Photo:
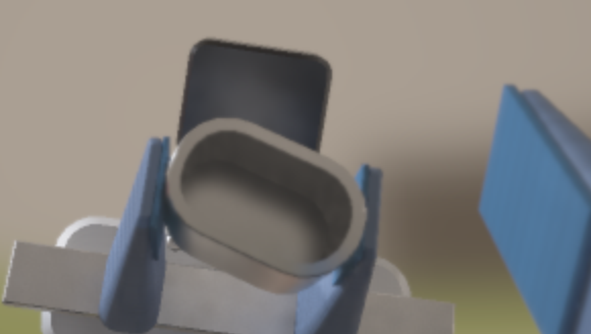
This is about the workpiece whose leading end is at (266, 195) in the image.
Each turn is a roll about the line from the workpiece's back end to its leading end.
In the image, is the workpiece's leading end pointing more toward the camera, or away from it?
toward

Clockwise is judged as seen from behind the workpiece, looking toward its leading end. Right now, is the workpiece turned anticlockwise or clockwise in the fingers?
anticlockwise
